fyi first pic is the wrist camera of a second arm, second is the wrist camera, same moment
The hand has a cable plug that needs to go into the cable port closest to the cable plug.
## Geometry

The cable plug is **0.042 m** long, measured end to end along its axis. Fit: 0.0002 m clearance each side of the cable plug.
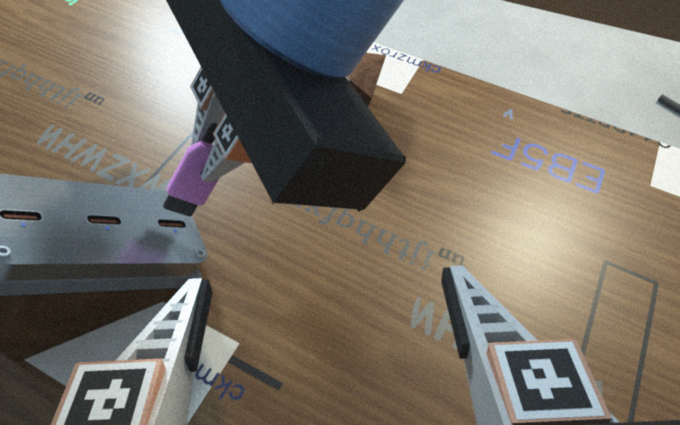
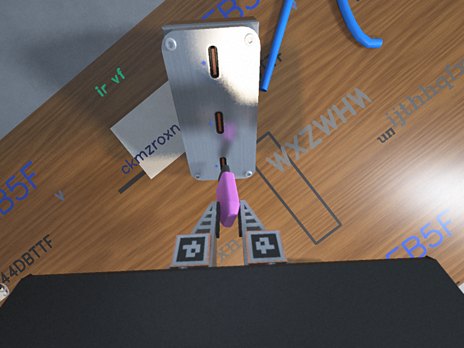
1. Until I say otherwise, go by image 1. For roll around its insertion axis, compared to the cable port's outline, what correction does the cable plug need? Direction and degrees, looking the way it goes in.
Counterclockwise 20°
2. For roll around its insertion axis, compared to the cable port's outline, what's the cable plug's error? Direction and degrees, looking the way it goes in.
Clockwise 20°
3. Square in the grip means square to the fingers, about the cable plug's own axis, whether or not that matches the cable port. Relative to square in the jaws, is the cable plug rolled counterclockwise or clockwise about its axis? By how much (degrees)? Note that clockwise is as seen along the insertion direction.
clockwise, 20°
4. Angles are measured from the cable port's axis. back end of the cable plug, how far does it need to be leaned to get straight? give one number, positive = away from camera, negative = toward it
-5°
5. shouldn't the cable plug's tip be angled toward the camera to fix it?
no
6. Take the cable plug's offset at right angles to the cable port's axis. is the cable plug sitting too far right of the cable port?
no
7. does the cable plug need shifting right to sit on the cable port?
yes
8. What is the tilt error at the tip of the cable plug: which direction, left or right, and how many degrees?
Right, 3°
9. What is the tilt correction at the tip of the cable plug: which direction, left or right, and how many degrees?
Left, 3°
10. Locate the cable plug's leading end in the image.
(177, 210)
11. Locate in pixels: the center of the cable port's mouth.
(172, 223)
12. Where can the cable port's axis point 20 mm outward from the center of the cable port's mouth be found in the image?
(188, 198)
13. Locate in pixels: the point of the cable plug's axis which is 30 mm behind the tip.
(202, 166)
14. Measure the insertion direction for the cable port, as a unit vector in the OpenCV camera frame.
[-0.58, 0.67, 0.47]
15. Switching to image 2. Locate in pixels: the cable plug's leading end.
(223, 172)
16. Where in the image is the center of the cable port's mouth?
(223, 165)
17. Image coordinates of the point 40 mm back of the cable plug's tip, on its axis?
(229, 217)
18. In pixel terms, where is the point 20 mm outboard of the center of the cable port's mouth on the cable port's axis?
(223, 183)
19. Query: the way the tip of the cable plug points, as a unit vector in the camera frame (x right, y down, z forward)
[-0.12, -0.66, 0.74]
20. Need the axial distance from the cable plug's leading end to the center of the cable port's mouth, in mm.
10.3 mm
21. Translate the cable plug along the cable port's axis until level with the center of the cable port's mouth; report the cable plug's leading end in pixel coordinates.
(223, 163)
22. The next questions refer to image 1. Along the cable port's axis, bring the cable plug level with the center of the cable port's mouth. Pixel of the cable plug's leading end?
(169, 223)
